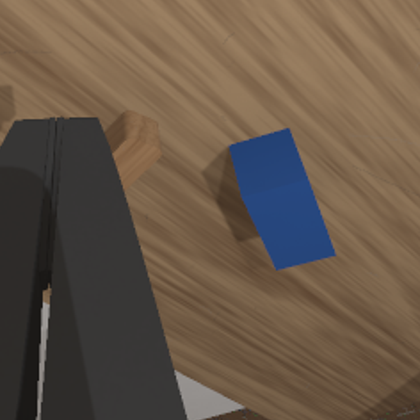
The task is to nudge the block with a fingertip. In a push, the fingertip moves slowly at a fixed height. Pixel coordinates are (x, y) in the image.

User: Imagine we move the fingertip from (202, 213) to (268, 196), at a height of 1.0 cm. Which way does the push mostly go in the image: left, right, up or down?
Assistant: right

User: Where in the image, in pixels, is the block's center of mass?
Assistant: (282, 200)

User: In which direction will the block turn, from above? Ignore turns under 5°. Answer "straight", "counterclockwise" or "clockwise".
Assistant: straight
